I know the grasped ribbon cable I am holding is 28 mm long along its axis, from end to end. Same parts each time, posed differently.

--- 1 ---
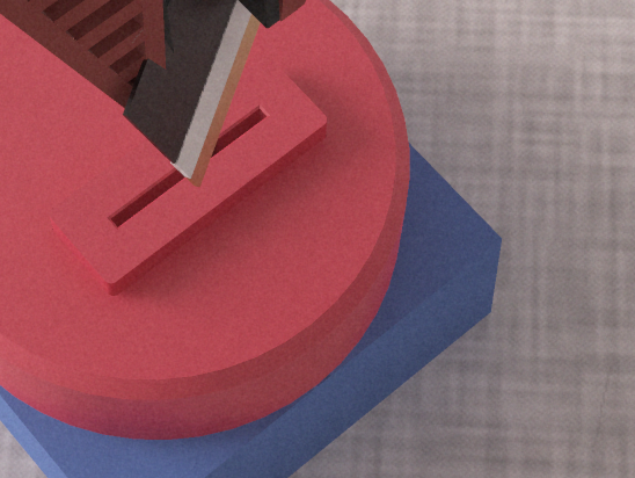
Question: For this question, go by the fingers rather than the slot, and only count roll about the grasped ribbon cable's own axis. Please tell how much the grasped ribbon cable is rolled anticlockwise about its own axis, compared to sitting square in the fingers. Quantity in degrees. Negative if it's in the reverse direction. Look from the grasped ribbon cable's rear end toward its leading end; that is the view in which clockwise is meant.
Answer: +29

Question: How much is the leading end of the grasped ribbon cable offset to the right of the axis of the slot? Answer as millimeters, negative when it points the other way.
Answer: +5.8
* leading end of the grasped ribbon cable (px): x=231, y=92

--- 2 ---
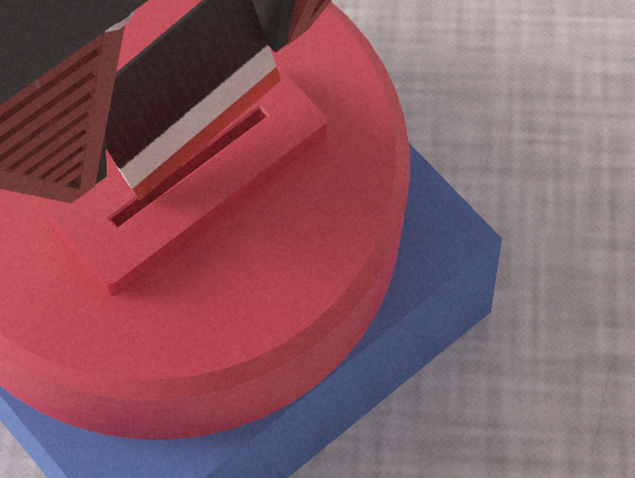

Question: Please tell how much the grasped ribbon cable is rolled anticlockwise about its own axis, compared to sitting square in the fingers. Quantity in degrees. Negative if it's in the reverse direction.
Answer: 0

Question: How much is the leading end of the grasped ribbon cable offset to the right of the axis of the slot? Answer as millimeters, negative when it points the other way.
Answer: +2.8
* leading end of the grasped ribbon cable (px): x=209, y=138

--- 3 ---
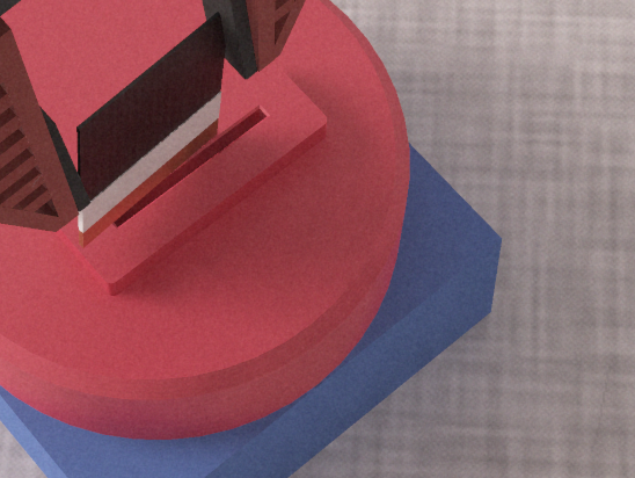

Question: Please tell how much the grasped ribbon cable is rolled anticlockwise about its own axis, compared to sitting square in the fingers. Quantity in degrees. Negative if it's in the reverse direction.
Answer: +7

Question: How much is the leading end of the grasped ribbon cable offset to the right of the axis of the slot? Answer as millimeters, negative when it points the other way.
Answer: -5.4
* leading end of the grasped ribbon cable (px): x=149, y=187
